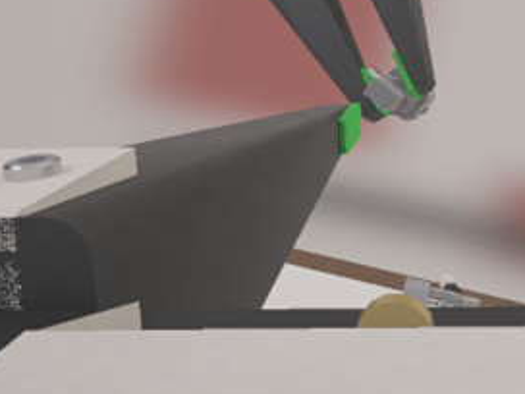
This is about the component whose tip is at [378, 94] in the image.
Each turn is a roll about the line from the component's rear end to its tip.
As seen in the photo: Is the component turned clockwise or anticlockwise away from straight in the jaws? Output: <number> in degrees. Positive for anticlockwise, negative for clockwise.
20

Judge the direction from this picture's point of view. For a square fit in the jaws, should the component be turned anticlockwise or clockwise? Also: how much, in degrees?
clockwise, 20 degrees
